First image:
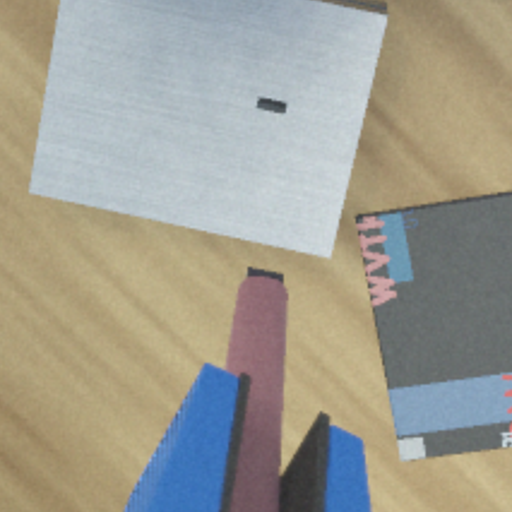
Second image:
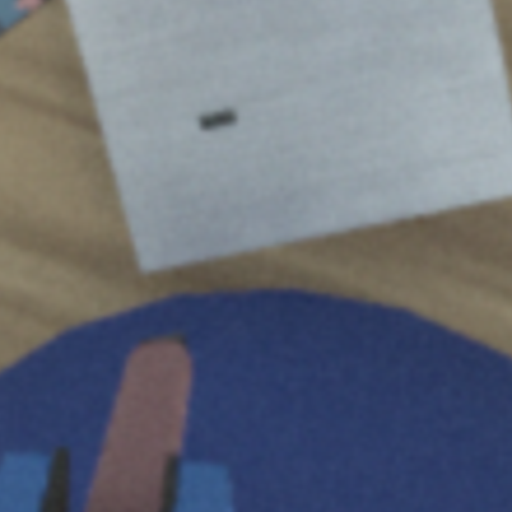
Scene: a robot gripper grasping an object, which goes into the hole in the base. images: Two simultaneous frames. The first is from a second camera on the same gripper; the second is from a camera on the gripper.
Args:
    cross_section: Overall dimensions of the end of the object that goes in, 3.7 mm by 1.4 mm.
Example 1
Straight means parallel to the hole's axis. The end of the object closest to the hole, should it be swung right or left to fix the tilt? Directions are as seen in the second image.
It should be swung left.
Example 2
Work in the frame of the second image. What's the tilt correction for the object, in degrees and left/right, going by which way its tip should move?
2° left
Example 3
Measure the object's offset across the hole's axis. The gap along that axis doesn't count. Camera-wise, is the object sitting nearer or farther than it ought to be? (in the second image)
farther
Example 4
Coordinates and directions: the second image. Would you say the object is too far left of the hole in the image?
Yes
